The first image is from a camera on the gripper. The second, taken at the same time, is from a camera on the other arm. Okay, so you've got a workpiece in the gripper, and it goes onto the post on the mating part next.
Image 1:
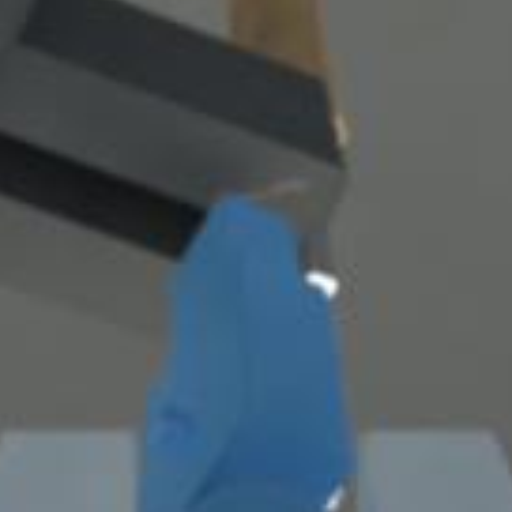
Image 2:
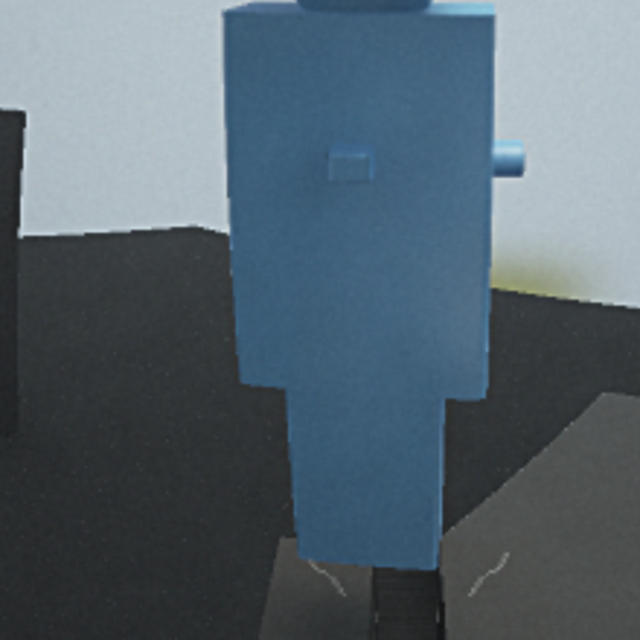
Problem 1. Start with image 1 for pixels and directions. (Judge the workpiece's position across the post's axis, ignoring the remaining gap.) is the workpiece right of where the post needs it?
no

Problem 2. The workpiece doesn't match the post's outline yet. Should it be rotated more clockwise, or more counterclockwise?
It should be rotated more counterclockwise.

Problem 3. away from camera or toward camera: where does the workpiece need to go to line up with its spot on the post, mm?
away from camera, 6 mm

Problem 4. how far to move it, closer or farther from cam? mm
farther, 6 mm

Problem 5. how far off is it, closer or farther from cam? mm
closer, 6 mm
